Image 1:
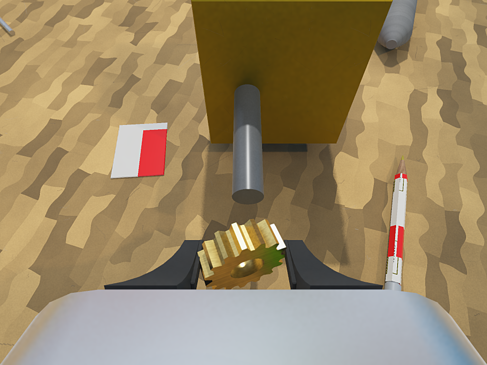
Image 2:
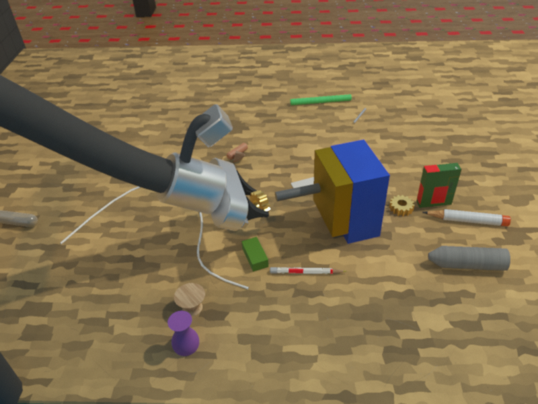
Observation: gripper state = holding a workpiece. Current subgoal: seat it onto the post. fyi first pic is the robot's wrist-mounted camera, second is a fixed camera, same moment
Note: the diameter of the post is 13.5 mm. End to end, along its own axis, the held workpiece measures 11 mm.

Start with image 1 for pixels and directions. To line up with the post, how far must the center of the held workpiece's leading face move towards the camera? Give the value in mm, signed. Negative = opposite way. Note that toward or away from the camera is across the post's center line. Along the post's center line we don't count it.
8.8

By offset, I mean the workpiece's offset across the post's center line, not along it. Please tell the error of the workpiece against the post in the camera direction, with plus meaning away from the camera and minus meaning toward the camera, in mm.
+8.8 mm

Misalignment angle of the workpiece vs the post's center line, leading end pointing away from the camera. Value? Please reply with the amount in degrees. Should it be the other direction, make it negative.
7.5

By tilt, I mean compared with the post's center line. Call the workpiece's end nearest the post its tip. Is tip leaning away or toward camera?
away

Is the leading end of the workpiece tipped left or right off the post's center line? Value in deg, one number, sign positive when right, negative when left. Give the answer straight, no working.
-20.6

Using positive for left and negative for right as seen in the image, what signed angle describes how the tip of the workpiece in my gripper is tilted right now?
20.6°
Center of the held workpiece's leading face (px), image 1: [237, 244]
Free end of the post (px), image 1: [247, 197]
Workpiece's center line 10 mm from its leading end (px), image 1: [246, 266]
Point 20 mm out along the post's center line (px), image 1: [248, 242]
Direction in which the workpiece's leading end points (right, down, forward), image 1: [-0.35, -0.72, 0.59]
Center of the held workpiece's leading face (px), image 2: [262, 202]
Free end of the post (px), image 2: [276, 196]
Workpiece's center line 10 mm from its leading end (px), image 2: [256, 204]
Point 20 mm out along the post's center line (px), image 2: [261, 199]
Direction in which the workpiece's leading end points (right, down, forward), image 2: [0.81, -0.32, 0.49]
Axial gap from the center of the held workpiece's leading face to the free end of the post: 17.8 mm
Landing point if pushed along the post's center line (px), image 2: [275, 199]
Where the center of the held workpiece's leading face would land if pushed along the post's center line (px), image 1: [238, 206]

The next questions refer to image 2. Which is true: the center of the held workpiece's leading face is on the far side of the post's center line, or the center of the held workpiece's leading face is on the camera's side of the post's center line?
Far side
